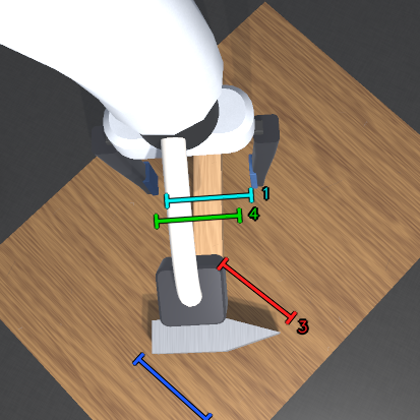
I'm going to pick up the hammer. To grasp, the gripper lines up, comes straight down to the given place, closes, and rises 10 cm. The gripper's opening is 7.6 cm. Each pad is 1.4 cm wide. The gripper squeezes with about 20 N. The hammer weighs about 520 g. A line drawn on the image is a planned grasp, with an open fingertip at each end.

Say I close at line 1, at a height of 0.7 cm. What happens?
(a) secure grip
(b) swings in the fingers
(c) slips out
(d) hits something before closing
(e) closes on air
b
